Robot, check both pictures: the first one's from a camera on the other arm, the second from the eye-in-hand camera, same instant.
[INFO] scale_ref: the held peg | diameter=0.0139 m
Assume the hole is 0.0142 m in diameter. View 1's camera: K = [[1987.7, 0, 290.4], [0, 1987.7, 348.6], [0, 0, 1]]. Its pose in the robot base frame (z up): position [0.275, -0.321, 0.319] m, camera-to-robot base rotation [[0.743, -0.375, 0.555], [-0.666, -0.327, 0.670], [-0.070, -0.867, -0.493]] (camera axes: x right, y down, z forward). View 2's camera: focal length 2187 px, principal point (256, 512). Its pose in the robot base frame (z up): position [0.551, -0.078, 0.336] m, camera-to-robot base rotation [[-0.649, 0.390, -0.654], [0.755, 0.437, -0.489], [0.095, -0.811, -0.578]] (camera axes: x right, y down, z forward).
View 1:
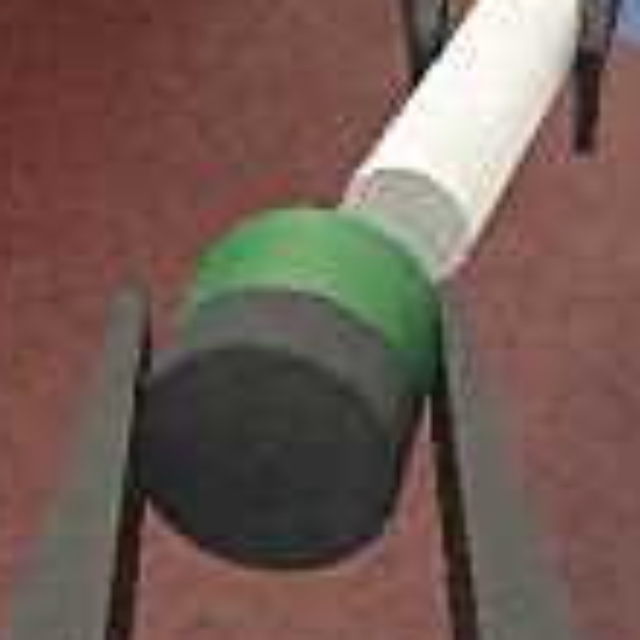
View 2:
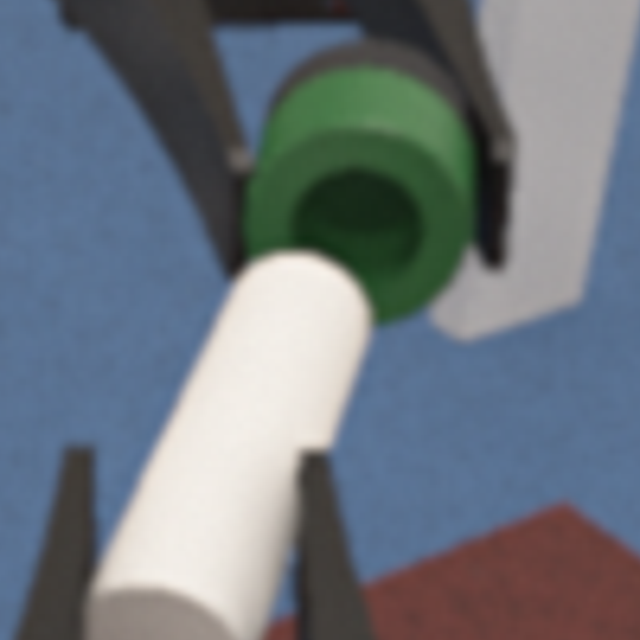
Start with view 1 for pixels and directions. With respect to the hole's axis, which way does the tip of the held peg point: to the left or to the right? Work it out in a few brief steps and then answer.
Tip at (403, 227)
50 mm back along its center line: (520, 41)
If it were straight, that would be at (472, 34)
The difference has a component of 47.7 px to the right
At about 8.12 px/mm, that's 47.7 / 8.12 = 5.9 mm
Its back end leans asin(5.9 / 50) = 7° that way, so its tip points to the left
Final answer: Left
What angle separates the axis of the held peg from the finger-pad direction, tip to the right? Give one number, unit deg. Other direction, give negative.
-13
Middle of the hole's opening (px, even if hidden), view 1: (319, 317)
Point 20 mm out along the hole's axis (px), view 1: (358, 218)
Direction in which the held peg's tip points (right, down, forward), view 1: [-0.33, 0.51, -0.80]
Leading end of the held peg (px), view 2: (298, 319)
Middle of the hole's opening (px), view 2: (356, 229)
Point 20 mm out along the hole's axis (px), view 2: (346, 318)
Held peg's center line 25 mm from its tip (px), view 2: (244, 449)
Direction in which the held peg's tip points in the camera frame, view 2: [0.21, -0.53, 0.82]
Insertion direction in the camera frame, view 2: [0.09, -0.54, 0.84]
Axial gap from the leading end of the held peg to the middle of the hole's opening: 19.9 mm
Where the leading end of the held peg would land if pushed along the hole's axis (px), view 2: (312, 231)
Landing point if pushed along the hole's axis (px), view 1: (367, 328)
